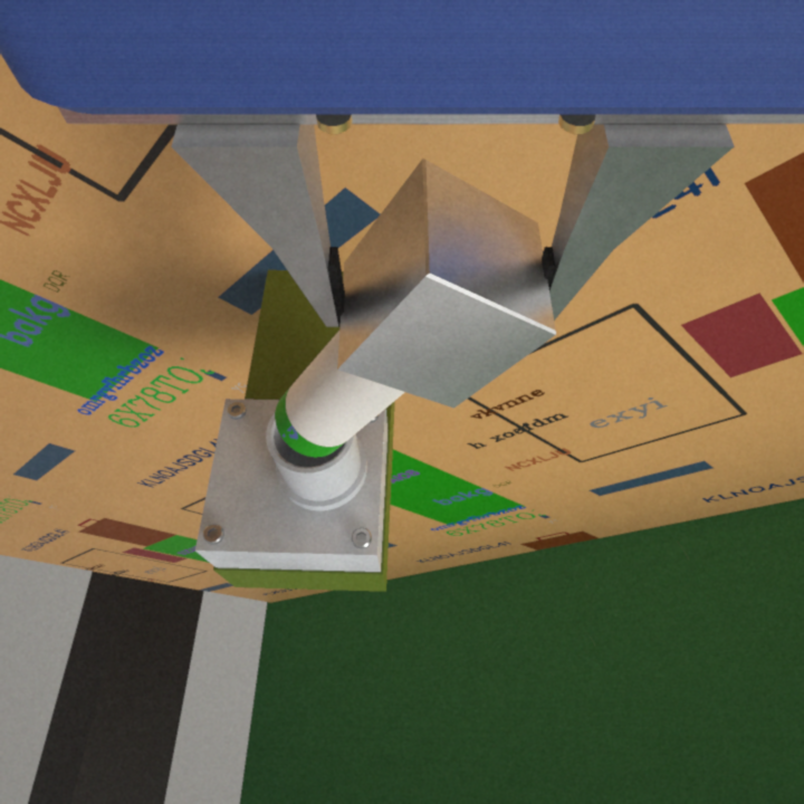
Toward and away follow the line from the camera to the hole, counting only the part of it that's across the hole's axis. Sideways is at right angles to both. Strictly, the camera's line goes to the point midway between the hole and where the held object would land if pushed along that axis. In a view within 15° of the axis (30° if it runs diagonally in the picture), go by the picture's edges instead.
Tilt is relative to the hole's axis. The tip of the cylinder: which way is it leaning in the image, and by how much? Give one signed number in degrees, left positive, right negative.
31°

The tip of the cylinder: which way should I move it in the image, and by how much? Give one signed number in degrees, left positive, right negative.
-31°
